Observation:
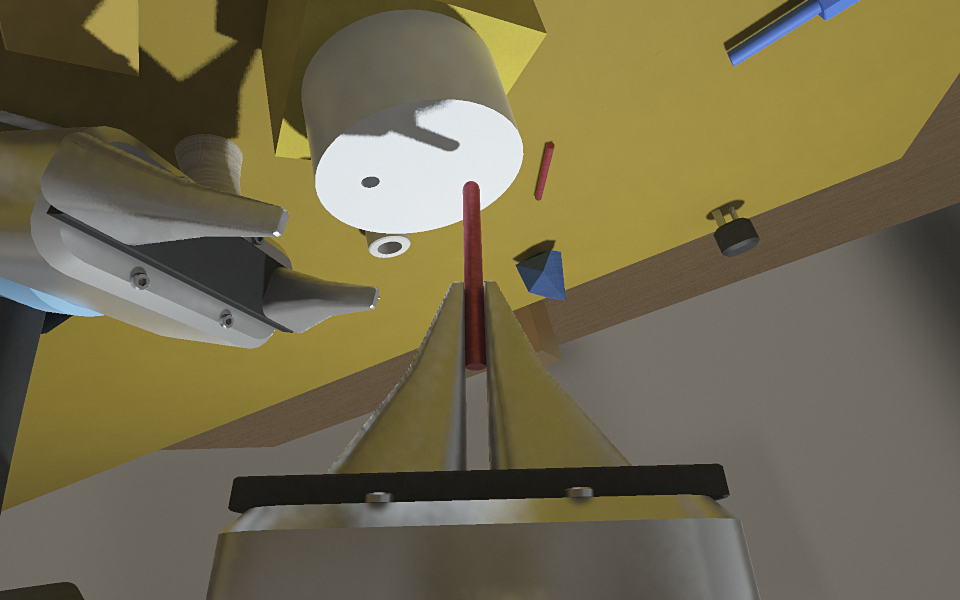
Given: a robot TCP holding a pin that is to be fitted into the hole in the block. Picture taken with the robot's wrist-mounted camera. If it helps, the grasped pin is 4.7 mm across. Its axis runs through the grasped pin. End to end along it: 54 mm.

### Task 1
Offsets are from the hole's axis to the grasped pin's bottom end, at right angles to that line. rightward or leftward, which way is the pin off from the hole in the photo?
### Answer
rightward
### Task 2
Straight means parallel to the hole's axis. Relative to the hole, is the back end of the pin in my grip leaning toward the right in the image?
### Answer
No
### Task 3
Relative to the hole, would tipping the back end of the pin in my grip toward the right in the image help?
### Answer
Yes
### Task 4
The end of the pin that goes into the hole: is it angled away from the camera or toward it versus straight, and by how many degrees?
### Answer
Away from the camera, 7°
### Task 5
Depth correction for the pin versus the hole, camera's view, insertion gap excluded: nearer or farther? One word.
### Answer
farther
